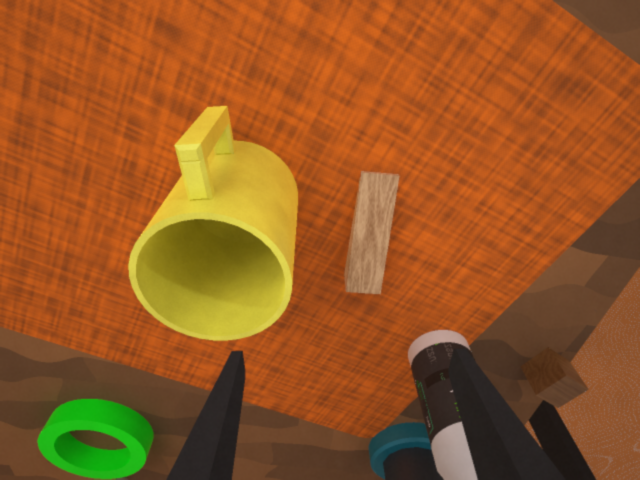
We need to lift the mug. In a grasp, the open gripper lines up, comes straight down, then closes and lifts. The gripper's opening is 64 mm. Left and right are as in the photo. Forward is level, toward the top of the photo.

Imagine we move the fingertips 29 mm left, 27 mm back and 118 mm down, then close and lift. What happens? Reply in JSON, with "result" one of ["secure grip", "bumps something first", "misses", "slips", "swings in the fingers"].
{"result": "secure grip"}

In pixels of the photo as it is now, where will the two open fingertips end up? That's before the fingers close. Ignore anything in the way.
(228, 236) and (336, 235)
